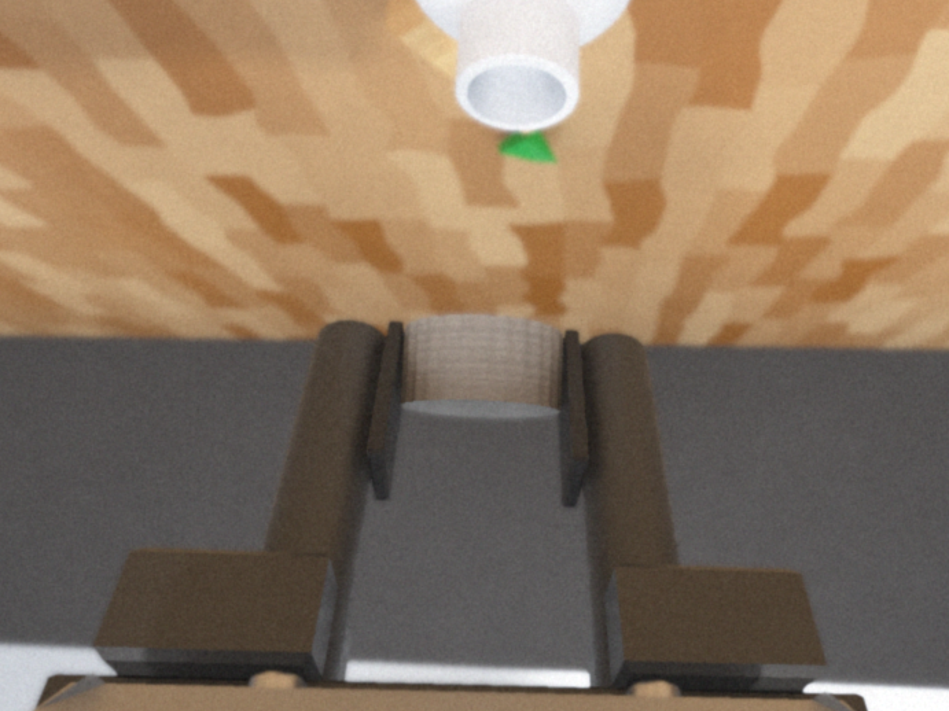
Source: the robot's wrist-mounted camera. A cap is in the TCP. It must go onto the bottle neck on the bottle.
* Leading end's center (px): (484, 333)
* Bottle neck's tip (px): (516, 97)
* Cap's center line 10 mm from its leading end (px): (481, 392)
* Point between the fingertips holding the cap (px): (483, 351)
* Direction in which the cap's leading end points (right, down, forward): [0.04, -0.99, 0.14]
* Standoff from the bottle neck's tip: 0.044 m
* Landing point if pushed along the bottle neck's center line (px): (494, 95)

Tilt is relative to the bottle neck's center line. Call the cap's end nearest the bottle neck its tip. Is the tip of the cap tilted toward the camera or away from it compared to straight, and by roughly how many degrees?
Toward the camera, 4°

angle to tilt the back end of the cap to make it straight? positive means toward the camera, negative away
+4°

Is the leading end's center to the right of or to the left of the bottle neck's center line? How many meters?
Left, 0.004 m

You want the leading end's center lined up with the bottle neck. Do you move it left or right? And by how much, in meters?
Right, 0.004 m
